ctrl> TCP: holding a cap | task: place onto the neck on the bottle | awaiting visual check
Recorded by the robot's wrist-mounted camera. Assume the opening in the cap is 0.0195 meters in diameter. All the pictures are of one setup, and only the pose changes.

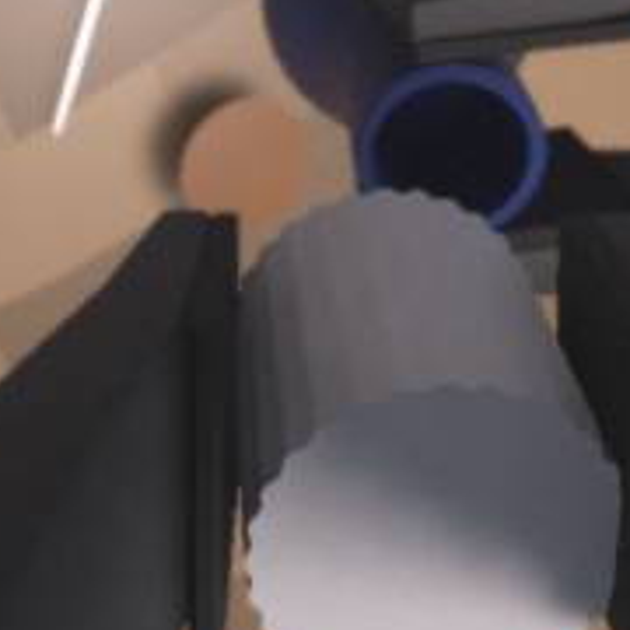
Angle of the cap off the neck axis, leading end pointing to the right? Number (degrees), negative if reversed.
-2

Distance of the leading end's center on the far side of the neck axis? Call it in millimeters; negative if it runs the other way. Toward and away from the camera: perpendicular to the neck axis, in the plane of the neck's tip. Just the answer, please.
2.4

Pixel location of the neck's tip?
(450, 155)

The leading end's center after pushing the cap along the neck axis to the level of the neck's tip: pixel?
(359, 202)

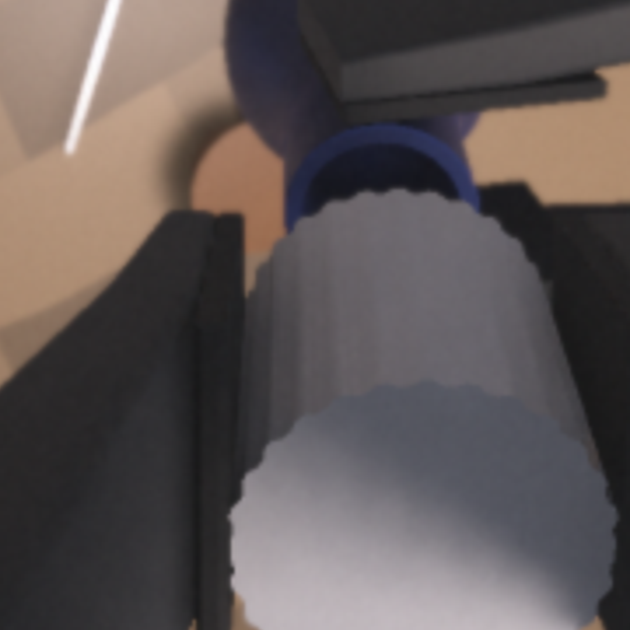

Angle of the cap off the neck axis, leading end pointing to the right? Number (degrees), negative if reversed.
0

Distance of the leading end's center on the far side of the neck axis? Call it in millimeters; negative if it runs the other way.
0.0

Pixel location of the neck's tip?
(381, 217)

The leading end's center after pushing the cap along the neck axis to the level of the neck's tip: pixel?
(381, 217)

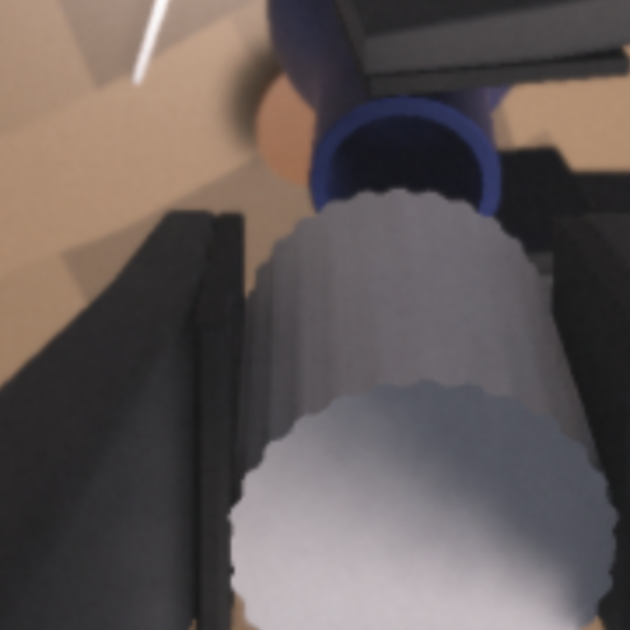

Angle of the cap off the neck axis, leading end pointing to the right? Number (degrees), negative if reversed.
-4

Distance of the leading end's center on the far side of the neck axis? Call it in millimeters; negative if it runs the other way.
0.1

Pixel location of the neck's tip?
(404, 185)

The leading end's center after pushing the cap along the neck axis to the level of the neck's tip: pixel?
(395, 186)
